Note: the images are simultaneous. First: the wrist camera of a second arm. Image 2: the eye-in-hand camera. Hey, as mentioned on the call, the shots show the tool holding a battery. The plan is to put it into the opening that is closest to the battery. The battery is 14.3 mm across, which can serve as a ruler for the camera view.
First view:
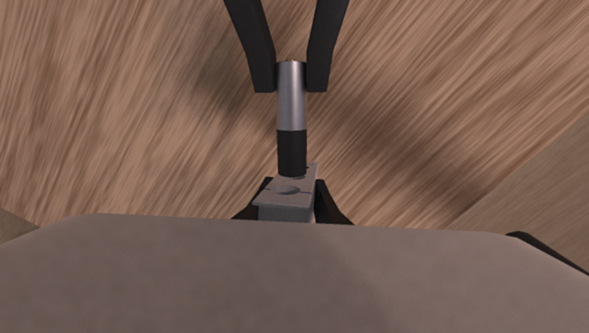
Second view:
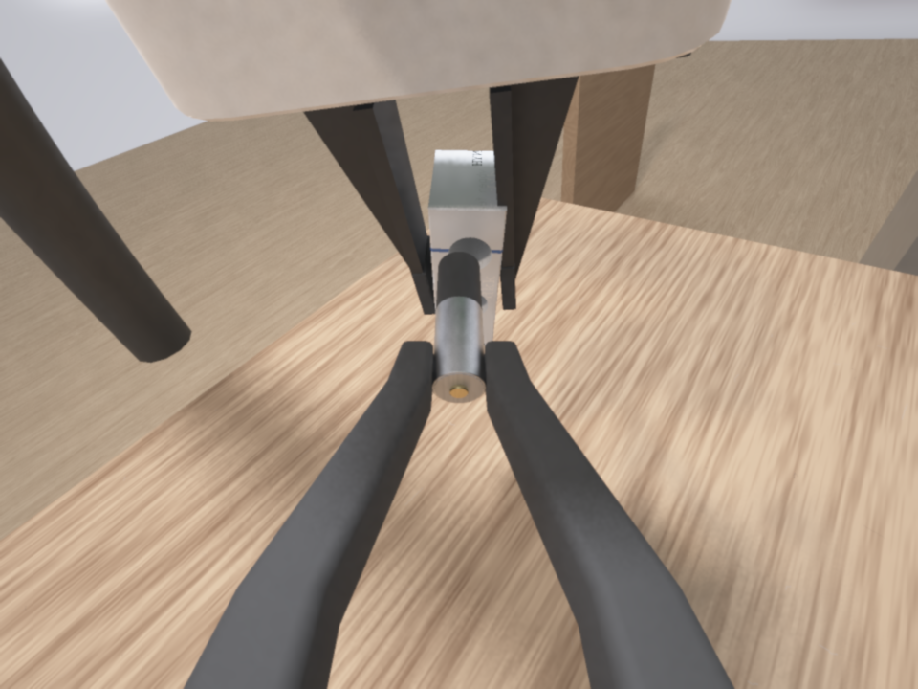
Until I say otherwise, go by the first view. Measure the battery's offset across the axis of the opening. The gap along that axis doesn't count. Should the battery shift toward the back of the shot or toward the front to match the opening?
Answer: Toward the back
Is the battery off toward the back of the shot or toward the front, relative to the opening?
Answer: Toward the front
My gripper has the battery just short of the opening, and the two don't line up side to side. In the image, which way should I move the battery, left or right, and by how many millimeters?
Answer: Left, 3.1 mm
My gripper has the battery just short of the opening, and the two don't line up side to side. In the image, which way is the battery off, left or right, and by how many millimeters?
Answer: Right, 3.1 mm
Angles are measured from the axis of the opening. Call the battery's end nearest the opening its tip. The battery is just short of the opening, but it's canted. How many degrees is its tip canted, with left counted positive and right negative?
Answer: -2.9°
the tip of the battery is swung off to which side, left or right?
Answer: right
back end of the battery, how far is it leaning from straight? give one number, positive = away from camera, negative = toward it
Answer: -4.4°
